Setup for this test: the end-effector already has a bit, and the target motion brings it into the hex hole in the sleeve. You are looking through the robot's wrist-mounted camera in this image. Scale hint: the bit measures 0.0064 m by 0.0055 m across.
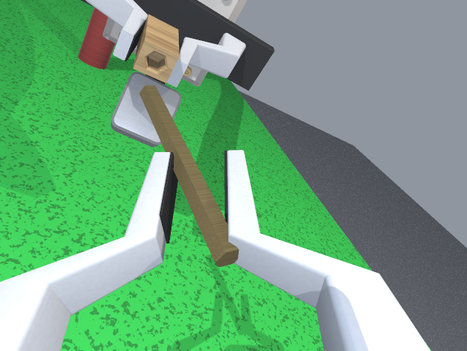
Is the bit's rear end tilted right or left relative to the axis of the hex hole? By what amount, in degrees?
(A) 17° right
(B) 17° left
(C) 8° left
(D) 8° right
A
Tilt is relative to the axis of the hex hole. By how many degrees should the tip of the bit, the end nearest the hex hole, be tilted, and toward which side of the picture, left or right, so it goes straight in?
17° to the right
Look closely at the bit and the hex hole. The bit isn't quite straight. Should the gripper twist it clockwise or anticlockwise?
clockwise
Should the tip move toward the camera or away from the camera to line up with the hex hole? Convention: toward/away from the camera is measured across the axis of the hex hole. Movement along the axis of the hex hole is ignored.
toward
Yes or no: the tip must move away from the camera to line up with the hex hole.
no
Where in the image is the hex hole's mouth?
(156, 62)
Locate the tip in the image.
(149, 92)
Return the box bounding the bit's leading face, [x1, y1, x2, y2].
[139, 84, 158, 100]
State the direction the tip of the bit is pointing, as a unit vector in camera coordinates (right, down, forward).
[-0.40, -0.66, 0.63]
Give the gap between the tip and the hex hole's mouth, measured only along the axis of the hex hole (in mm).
12 mm
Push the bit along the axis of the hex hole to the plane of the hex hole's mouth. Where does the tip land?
(151, 74)
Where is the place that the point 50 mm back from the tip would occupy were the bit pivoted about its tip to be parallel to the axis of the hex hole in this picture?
(137, 216)
